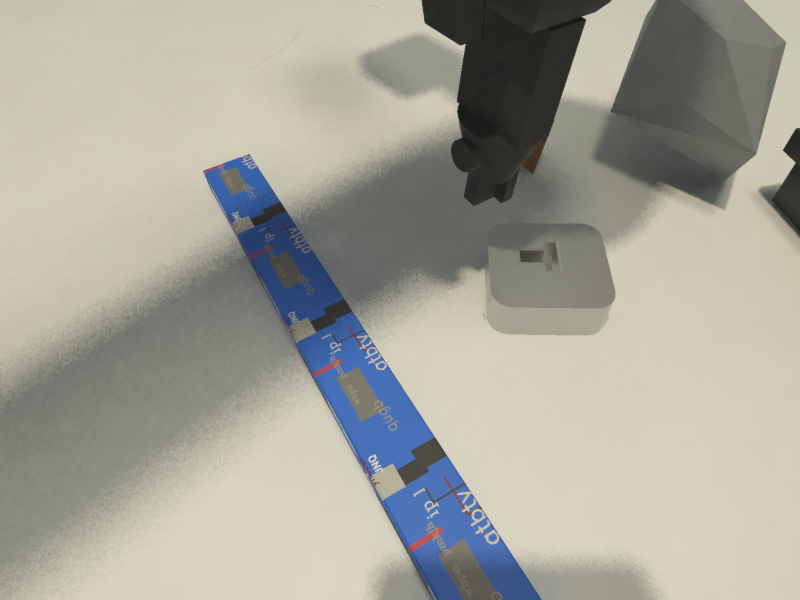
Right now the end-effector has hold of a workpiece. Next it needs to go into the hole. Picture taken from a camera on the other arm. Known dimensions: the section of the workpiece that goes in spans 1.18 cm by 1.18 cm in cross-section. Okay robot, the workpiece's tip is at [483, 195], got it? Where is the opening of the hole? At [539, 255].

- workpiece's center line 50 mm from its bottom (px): [522, 27]
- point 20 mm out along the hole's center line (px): [549, 209]
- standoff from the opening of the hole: 24.2 mm
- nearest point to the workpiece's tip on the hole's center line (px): [551, 199]
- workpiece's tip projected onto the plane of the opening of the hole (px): [478, 250]
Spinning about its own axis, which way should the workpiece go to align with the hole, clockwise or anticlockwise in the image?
It should go clockwise.
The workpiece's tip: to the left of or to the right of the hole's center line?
left
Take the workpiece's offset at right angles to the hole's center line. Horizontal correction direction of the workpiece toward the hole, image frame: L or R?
R
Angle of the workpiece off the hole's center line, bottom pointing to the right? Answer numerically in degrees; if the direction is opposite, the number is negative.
-6
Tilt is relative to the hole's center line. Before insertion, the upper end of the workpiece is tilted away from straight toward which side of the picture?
Right
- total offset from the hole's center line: 20.0 mm
